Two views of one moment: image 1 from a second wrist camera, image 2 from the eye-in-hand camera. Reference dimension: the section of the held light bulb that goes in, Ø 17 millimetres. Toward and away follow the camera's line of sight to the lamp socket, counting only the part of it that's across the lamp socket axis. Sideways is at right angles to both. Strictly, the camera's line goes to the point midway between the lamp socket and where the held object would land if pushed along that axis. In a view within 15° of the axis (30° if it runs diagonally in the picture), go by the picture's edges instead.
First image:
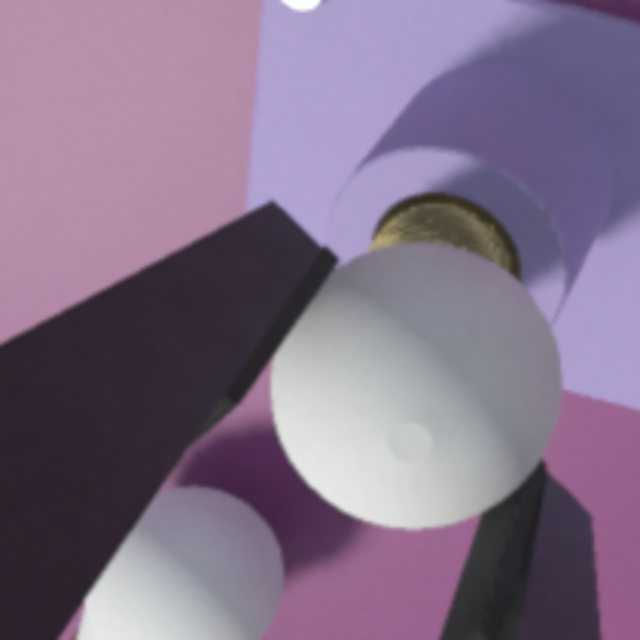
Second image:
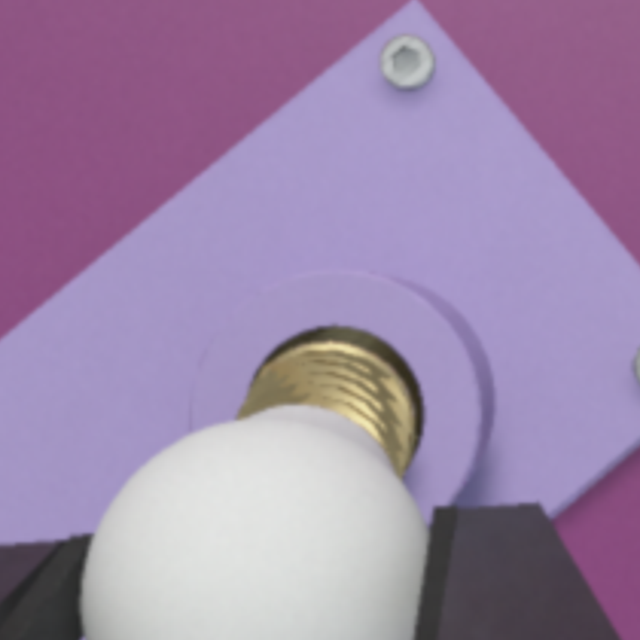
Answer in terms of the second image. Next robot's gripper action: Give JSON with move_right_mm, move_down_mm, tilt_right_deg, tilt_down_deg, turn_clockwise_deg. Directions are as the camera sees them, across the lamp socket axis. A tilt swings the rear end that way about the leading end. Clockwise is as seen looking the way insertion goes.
{"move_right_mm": -0.2, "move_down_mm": 0.0, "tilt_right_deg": 0, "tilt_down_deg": -19, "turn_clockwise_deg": 0}
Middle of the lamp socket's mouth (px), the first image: (446, 260)
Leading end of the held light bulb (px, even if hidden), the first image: (438, 270)
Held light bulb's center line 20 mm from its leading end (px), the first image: (428, 331)
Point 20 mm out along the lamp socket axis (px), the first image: (388, 351)
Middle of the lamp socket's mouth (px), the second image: (334, 415)
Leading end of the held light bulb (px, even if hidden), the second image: (332, 417)
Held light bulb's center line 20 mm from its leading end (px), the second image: (296, 508)
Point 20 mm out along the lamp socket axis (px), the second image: (299, 430)
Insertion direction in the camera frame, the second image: [-0.01, 0.03, 1.00]
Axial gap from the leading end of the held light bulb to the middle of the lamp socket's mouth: 0.27 cm
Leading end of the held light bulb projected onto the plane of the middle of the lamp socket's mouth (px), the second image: (336, 416)
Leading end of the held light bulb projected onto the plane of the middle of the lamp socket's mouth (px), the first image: (445, 259)
